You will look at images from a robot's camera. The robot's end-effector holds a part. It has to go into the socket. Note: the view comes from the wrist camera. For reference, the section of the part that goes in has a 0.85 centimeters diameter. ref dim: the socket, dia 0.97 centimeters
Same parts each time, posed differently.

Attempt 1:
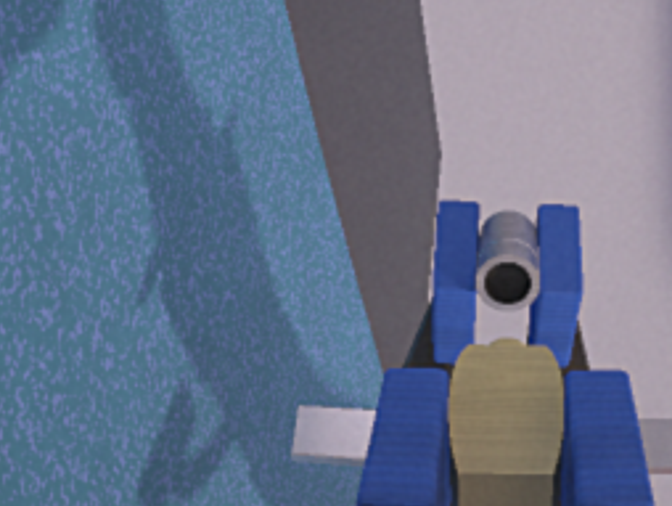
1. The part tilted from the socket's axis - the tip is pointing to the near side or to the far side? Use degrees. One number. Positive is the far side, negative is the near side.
0.0
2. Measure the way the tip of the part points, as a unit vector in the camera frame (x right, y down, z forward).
[0.01, -0.29, 0.96]

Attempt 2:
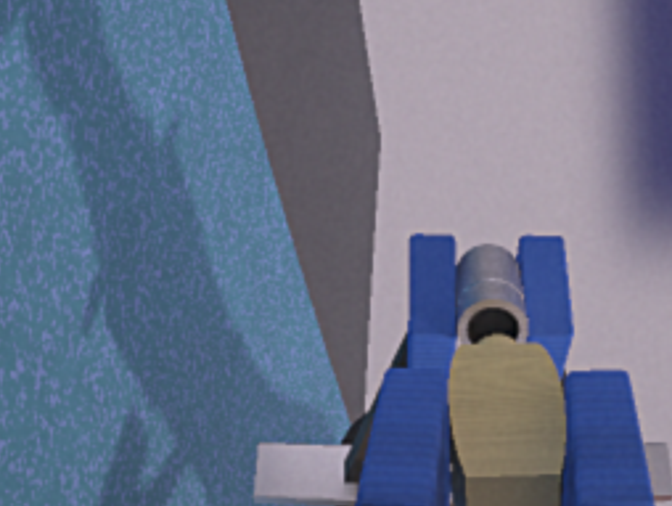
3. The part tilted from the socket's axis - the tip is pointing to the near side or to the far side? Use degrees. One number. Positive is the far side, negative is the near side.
0.0
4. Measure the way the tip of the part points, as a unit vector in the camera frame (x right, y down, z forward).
[-0.06, -0.31, 0.95]

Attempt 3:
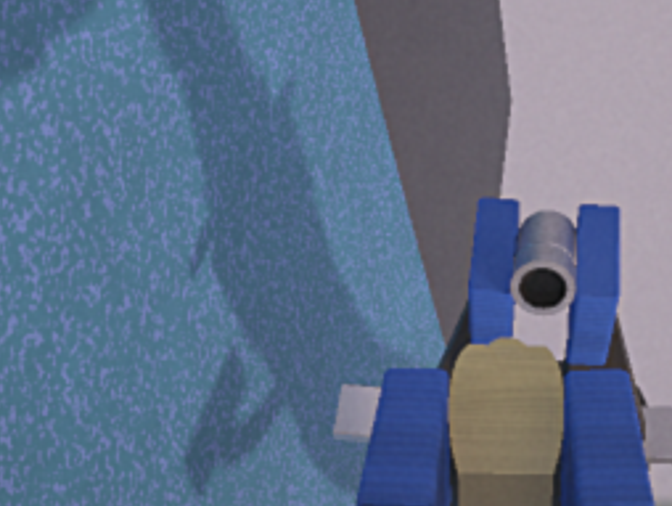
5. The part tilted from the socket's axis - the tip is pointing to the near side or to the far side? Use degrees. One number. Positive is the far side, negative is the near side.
3.6
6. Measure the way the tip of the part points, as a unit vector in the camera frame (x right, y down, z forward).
[0.01, -0.29, 0.96]

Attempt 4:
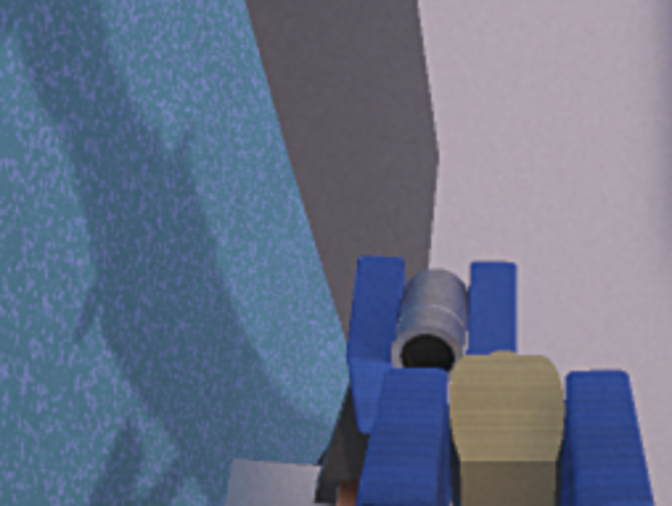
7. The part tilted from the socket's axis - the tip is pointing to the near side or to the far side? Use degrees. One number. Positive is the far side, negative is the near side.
6.4
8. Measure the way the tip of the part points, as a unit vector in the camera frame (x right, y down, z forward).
[-0.01, -0.18, 0.98]

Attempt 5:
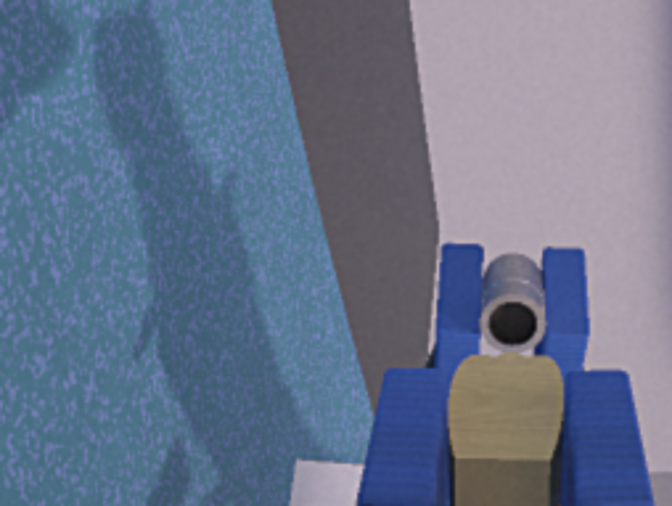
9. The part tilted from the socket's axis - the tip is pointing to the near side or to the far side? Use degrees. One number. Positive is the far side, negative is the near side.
2.5
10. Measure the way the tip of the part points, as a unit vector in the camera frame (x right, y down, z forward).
[0.04, -0.17, 0.99]

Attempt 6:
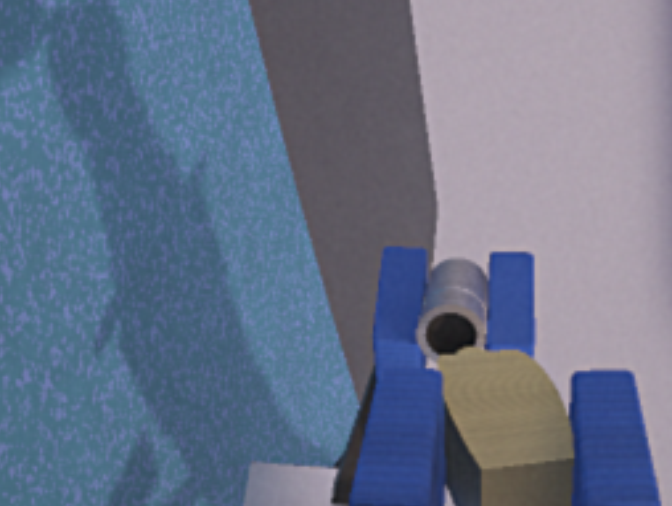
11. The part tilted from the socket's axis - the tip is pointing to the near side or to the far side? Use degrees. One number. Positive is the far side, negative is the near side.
2.3
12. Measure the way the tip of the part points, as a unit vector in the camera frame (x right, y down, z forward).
[-0.22, -0.21, 0.95]

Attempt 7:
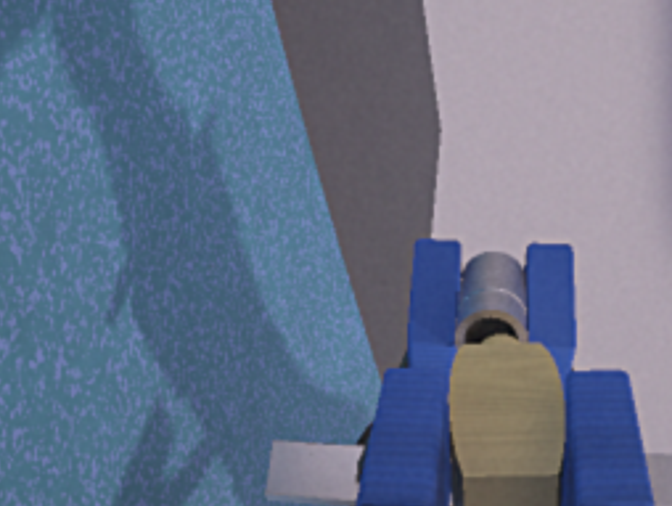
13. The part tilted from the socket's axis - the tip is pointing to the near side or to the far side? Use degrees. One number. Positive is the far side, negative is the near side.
0.5
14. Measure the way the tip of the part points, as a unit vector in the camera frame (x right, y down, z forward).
[-0.03, -0.31, 0.95]

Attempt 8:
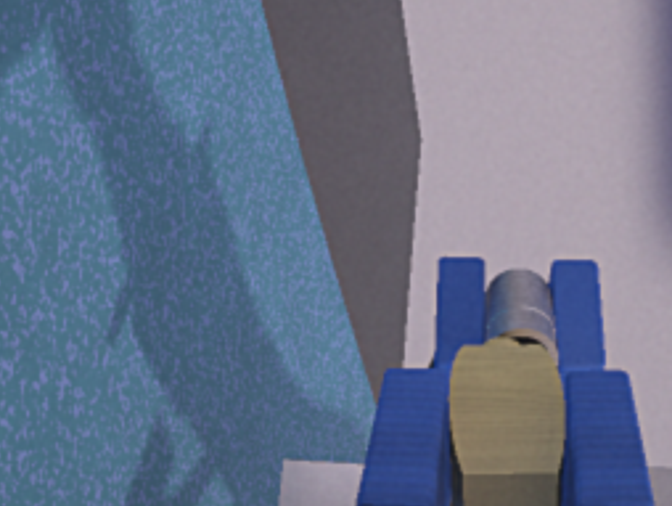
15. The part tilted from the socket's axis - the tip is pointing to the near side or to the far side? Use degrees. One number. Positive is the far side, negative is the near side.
1.0
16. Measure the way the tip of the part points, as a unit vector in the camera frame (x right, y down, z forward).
[-0.03, -0.29, 0.96]
